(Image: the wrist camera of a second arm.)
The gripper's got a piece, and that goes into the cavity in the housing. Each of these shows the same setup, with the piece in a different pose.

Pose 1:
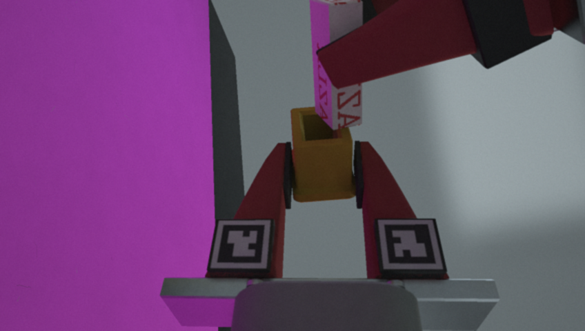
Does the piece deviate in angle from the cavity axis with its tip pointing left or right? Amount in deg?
right, 1°
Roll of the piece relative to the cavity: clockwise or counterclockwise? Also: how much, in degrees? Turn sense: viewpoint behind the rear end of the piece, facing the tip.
counterclockwise, 14°
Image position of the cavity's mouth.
x=319, y=123
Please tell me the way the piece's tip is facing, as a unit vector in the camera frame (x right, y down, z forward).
[0.07, 0.88, 0.47]

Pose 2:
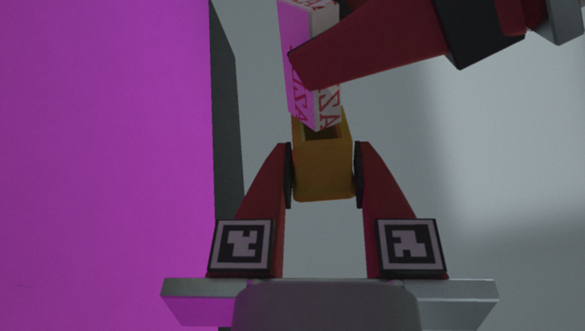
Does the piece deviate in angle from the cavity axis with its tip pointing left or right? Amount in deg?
right, 1°
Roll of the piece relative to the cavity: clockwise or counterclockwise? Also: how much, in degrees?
counterclockwise, 29°
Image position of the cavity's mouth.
x=319, y=123
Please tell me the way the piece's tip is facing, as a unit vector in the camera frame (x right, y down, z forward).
[0.09, 0.81, 0.58]

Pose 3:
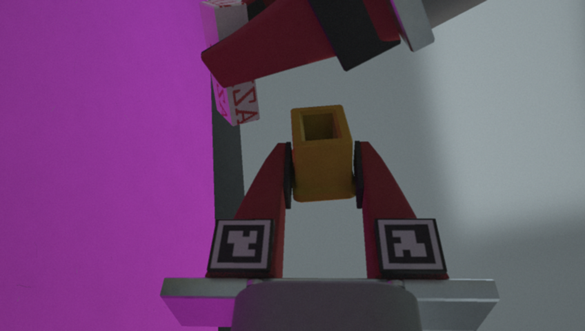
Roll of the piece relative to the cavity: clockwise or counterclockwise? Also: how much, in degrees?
counterclockwise, 24°
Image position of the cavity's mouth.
x=319, y=123
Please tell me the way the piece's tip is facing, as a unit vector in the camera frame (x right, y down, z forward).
[0.07, 0.88, 0.48]

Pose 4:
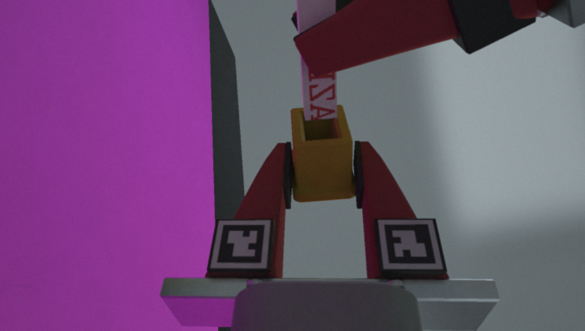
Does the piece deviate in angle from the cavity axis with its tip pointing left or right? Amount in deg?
0°
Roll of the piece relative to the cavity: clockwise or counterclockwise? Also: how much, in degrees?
0°
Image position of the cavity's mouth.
x=319, y=123
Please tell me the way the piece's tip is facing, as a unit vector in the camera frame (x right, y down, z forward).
[0.07, 0.81, 0.58]

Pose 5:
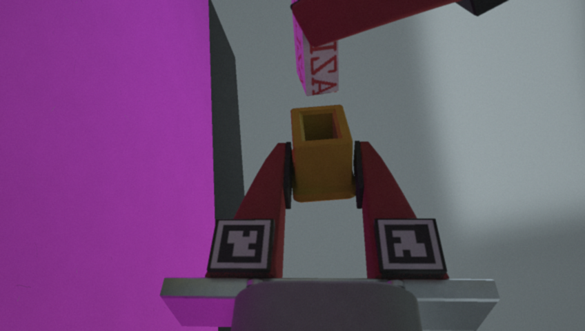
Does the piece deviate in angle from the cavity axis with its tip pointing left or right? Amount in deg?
0°
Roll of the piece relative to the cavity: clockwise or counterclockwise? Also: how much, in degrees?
counterclockwise, 7°
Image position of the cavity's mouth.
x=319, y=123
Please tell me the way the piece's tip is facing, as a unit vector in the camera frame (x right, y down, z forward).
[0.08, 0.80, 0.60]

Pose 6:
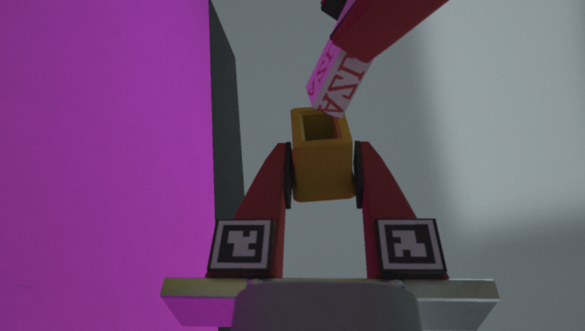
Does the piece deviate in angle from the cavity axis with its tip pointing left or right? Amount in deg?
left, 28°
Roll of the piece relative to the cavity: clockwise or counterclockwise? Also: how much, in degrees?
counterclockwise, 2°
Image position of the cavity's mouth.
x=319, y=123
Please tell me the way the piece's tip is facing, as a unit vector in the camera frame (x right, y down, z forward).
[-0.41, 0.80, 0.43]

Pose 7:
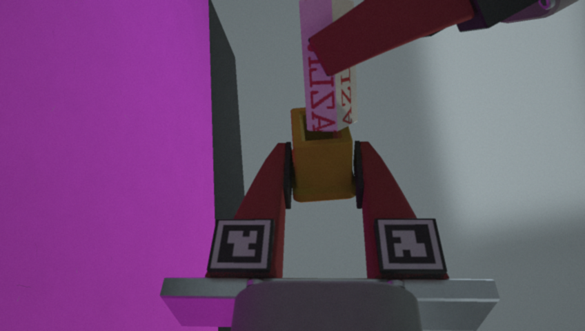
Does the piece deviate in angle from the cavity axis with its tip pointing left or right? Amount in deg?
right, 1°
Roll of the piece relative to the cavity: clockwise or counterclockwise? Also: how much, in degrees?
clockwise, 29°
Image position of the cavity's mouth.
x=319, y=123
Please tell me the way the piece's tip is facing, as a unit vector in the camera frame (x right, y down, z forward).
[0.07, 0.96, 0.25]

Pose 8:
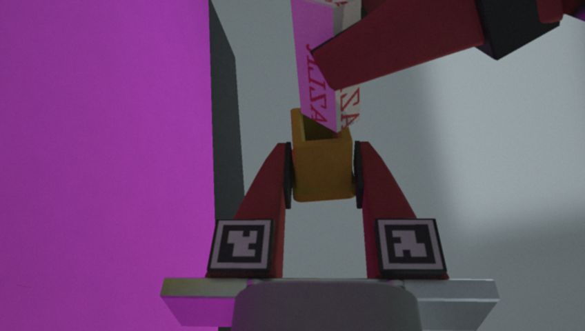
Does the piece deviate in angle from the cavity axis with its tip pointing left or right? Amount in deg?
right, 1°
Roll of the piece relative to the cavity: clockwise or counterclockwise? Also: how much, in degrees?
counterclockwise, 36°
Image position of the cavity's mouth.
x=319, y=123
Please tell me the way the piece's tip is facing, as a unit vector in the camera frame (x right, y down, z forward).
[0.09, 0.79, 0.60]
